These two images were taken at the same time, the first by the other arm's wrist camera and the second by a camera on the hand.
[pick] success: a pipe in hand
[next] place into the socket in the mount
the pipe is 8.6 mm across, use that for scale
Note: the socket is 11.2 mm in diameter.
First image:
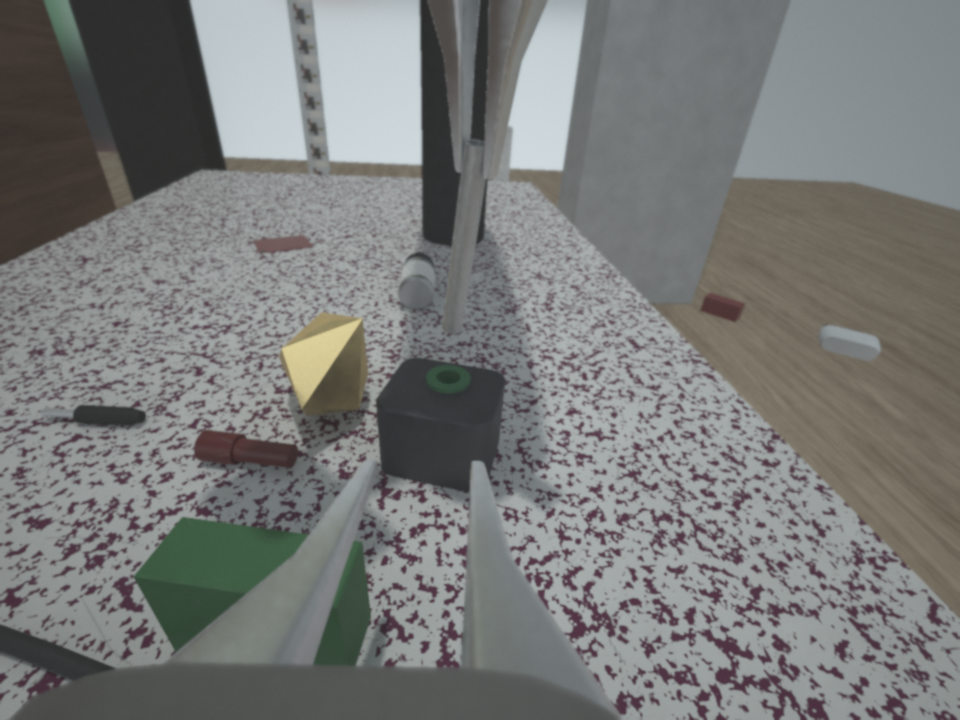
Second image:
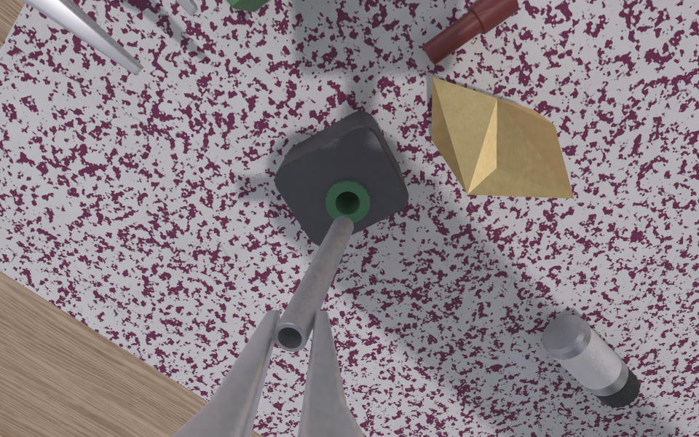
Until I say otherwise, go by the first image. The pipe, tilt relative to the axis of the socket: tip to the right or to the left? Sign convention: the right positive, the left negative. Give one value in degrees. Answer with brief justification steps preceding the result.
Tip at (452, 328)
50 mm back along its center line: (468, 214)
If it were straight, that would be at (455, 207)
The difference has a component of 12.5 px to the right
At about 2.76 px/mm, that's 12.5 / 2.76 = 4.5 mm
Its back end leans asin(4.5 / 50) = 5° that way, so its tip points to the left
Answer: -5

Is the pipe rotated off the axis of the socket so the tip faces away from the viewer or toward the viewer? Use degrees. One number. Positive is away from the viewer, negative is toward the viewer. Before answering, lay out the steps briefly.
If it were straight, the pipe would be seen about 62° from end-on
It's seen about 55° from end-on
Its back end leans 62 - 55 = 7° toward the viewer, so its tip points away from the viewer
Answer: 7

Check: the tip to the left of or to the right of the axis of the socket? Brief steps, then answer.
Tip at (452, 328), socket at (448, 376)
Gap along the axis ≈ 25.6 mm
Pushed straight in, it lands at (450, 378)
Its miss has a component of 2.3 px to the right
Scale that way ≈ 2.2 px/mm
Offset = 2.3 / 2.2 = 1.0 mm
Answer: Right
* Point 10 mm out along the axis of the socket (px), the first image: (448, 358)
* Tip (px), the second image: (343, 226)
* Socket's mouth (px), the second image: (347, 203)
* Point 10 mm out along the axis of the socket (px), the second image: (347, 211)
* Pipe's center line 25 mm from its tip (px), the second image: (330, 253)
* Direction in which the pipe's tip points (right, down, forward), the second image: [0.16, -0.36, 0.92]
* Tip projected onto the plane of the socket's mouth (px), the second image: (344, 203)

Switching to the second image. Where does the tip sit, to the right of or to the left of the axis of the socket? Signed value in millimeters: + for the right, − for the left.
-1.3

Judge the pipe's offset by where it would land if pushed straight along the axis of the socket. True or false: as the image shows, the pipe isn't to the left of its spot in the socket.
False
